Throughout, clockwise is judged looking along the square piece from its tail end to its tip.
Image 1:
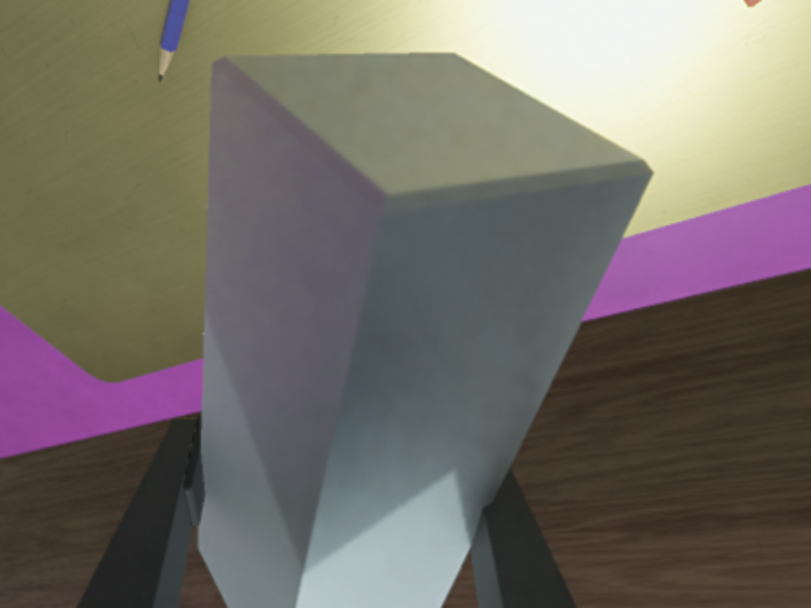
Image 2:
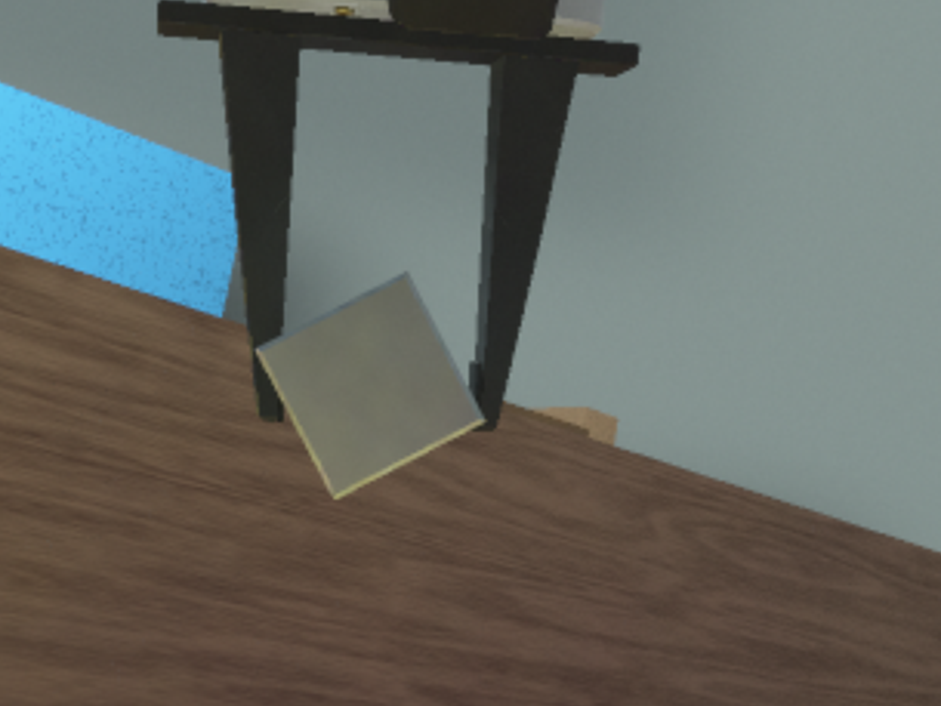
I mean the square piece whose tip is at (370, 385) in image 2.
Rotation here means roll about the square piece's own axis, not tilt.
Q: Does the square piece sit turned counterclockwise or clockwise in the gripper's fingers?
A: clockwise

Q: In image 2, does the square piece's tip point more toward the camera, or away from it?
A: toward
